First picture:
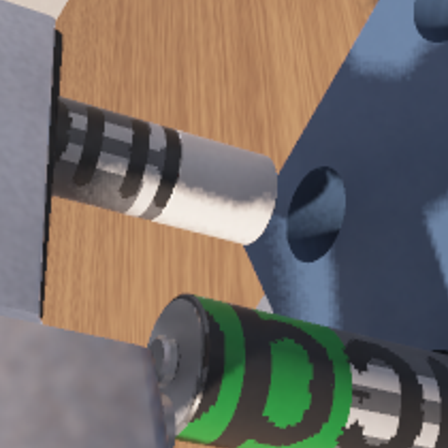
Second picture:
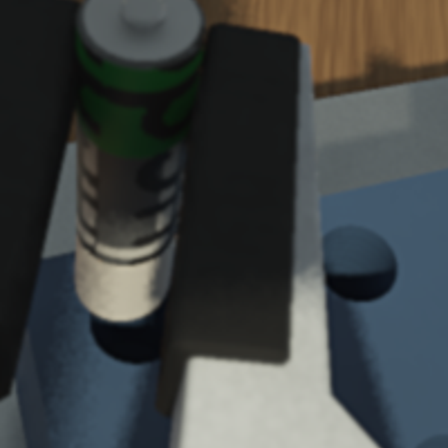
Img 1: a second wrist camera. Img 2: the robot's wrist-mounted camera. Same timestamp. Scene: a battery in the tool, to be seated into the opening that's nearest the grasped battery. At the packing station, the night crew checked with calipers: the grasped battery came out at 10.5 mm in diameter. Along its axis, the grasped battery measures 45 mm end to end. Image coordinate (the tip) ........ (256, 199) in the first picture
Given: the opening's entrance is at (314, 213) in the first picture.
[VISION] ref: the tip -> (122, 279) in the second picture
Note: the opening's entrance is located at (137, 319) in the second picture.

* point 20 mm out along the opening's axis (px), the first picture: (159, 168)
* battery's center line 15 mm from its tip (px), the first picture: (137, 167)
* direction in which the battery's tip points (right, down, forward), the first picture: [0.92, 0.28, 0.29]
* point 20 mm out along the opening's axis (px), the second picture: (153, 232)
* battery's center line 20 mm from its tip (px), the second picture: (130, 181)
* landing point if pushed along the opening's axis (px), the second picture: (119, 304)
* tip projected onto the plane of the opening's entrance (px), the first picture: (300, 212)
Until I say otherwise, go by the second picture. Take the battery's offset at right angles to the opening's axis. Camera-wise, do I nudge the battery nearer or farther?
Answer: nearer
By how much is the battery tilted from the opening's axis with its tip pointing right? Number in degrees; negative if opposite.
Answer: 2
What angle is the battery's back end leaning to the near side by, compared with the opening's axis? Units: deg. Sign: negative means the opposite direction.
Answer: -1
